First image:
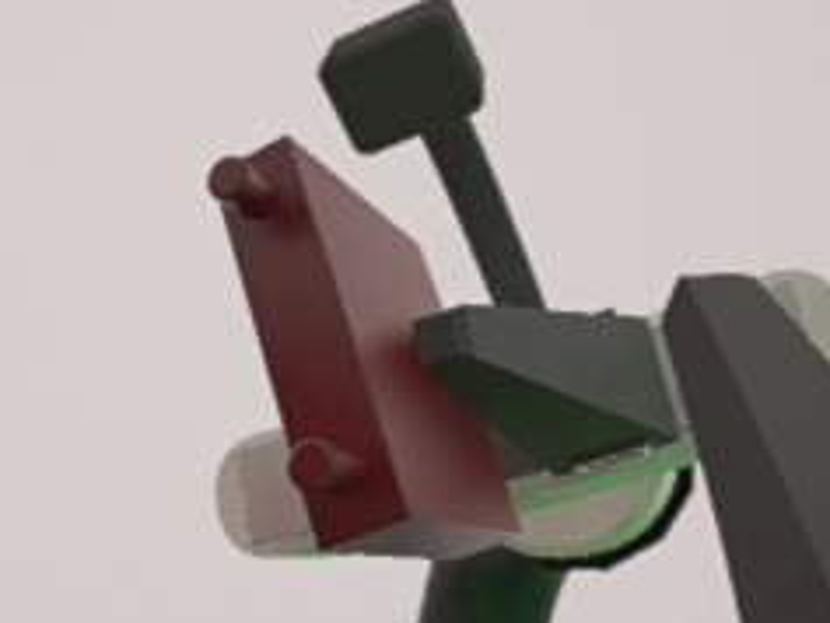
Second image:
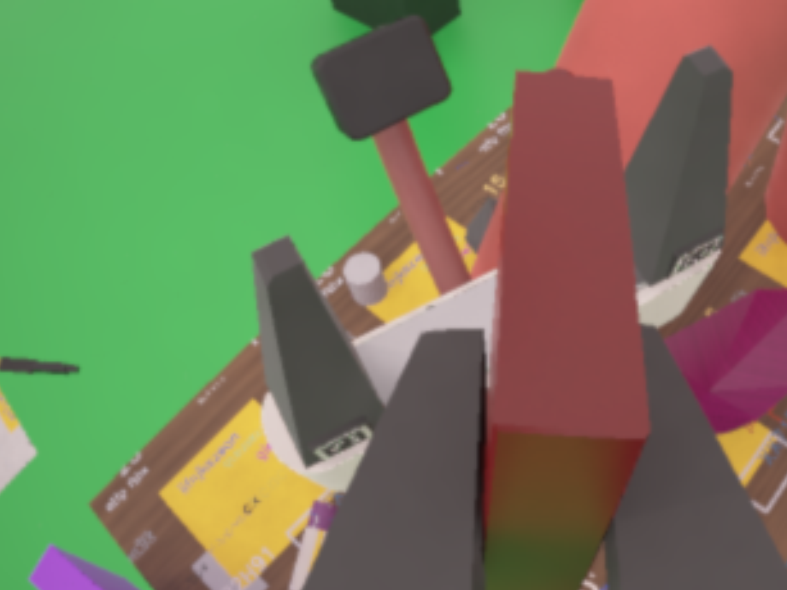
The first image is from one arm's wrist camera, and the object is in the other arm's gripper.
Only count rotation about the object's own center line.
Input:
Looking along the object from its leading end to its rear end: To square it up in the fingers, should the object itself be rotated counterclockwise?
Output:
No
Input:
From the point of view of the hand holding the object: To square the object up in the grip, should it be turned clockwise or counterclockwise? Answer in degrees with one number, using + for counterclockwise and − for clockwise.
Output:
7
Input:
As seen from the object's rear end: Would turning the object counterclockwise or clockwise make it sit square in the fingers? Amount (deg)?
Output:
Counterclockwise, 7 degrees
